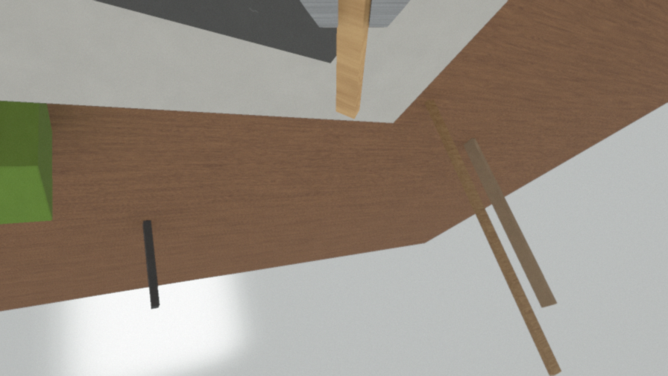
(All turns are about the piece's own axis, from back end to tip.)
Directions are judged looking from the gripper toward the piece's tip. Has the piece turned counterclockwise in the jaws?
No

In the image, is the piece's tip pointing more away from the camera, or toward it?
Away

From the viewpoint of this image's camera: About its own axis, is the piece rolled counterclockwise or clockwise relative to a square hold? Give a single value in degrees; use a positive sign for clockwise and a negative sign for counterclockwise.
26
